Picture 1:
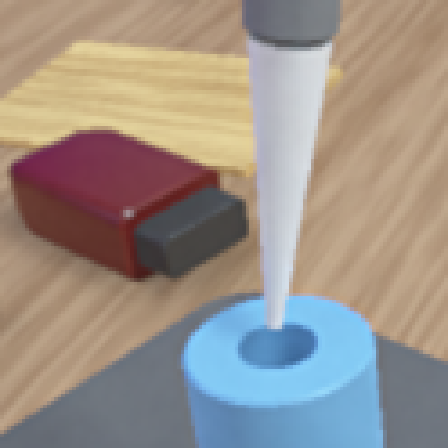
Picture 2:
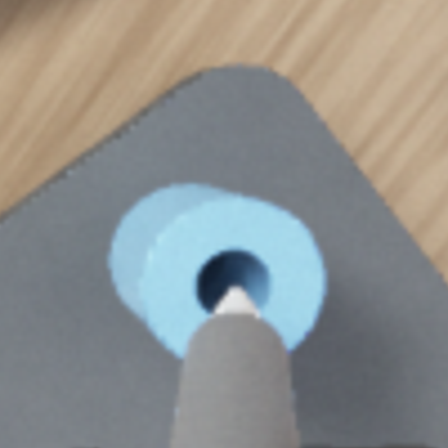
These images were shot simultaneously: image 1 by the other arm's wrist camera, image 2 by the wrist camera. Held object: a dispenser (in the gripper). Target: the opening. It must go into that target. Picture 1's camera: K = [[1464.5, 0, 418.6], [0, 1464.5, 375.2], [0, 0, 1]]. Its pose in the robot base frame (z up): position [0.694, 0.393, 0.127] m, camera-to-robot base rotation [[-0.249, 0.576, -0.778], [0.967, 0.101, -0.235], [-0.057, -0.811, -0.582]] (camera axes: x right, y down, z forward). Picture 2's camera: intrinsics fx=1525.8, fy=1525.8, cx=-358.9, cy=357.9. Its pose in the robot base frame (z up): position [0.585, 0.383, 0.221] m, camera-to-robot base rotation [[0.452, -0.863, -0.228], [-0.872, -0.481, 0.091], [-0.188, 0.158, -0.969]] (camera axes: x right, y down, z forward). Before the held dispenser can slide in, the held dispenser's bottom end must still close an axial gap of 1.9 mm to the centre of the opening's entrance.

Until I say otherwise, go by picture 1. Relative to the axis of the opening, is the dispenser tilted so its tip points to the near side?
Yes
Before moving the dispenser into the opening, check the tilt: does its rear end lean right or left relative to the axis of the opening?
Right
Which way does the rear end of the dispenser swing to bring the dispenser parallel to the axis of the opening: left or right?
Left
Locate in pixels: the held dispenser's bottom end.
(274, 325)
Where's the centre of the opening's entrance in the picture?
(278, 345)
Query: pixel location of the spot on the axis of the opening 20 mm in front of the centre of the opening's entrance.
(253, 165)
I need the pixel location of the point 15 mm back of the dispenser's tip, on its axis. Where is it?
(281, 184)
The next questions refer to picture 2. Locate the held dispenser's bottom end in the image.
(236, 294)
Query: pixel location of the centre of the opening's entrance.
(232, 285)
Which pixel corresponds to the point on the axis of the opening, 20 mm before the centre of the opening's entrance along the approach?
(271, 308)
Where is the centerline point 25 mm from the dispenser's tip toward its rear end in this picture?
(235, 345)
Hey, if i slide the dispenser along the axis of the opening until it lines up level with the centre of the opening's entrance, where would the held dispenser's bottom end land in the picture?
(233, 292)
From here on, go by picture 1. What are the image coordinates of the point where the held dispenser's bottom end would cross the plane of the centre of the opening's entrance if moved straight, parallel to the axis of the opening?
(276, 341)
